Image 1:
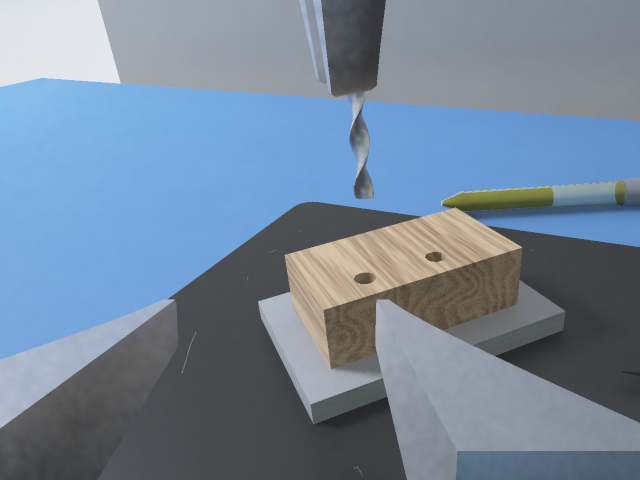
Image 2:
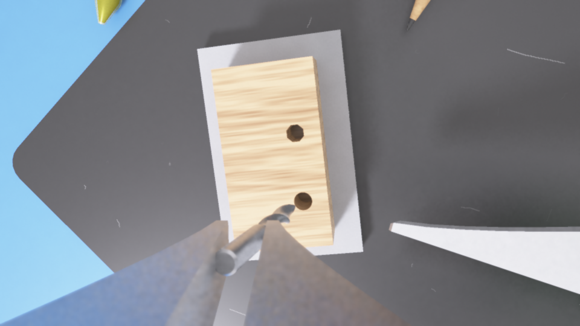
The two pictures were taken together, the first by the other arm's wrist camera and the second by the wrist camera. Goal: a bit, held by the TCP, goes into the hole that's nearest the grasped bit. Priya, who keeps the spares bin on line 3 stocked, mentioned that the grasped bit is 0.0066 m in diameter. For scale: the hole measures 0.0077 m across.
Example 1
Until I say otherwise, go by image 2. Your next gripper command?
Tilt the bit's rear end 7° right, pivoting on its leading end. Move the bit 2.5 mm right and 2.6 mm toward the bottom of the picture. Then guide it straight in.
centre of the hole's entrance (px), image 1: (365, 278)
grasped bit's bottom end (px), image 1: (364, 197)
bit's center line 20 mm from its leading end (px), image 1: (359, 136)
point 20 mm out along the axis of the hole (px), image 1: (361, 226)
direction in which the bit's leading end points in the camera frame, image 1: [0.11, 0.93, 0.34]
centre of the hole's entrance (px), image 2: (303, 201)
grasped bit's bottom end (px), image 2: (288, 211)
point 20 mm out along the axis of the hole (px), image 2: (298, 212)
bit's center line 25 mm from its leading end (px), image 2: (268, 227)
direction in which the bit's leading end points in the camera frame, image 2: [0.24, -0.10, 0.96]
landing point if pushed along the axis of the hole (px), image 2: (297, 195)
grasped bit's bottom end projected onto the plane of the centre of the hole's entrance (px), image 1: (369, 273)
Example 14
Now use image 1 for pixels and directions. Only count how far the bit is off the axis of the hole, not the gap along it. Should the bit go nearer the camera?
Yes
